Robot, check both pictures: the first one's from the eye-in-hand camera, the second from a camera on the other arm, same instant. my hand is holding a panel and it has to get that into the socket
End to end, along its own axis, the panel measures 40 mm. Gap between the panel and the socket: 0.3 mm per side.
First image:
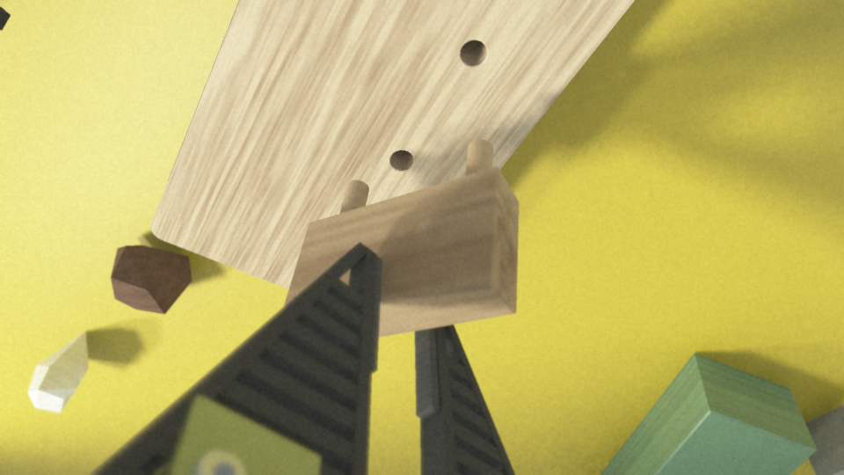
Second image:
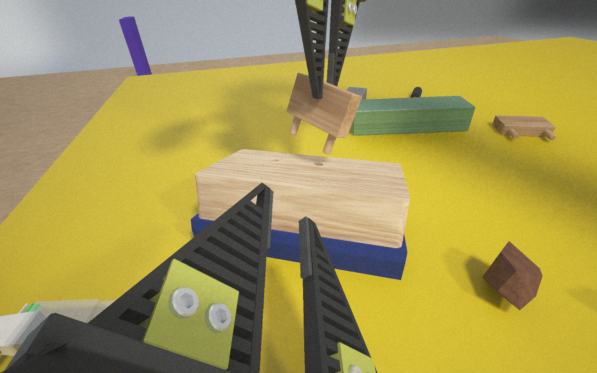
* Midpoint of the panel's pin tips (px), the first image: [416, 167]

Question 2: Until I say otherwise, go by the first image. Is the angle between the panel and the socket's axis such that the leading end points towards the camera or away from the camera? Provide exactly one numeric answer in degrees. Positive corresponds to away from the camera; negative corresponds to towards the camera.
-13

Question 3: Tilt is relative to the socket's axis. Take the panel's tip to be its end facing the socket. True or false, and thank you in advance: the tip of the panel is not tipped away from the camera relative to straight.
True
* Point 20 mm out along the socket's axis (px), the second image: [297, 133]
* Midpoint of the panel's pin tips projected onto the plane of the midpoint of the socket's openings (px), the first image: [415, 136]
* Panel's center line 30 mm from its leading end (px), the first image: [397, 276]

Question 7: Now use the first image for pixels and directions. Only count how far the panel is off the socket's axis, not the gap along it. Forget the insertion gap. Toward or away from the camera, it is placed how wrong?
Too far away from the camera

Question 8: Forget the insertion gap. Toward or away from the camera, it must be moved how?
Toward the camera
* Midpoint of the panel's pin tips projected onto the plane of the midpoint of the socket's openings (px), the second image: [307, 163]
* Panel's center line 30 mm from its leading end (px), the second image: [323, 99]

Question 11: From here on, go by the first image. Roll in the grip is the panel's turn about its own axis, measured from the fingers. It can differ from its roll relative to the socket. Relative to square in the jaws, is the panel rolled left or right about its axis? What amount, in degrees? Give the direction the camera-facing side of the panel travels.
Right, 15°
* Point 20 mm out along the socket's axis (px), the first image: [439, 153]
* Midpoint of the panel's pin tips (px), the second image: [308, 143]

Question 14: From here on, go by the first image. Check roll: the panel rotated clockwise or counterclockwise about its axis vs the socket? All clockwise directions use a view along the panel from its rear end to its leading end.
Clockwise

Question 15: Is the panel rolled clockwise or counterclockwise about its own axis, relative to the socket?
Clockwise
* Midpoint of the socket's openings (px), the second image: [296, 162]
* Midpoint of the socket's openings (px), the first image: [435, 110]

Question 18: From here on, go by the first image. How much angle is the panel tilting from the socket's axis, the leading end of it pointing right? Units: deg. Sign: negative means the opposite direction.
9

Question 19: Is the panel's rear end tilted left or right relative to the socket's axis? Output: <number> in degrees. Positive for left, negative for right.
9

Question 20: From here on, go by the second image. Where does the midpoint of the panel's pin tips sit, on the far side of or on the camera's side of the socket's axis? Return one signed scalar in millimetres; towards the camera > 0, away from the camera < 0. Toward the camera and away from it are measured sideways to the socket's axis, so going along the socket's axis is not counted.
2.4

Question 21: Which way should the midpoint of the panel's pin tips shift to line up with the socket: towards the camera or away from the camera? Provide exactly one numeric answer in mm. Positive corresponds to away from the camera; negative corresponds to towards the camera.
2.4
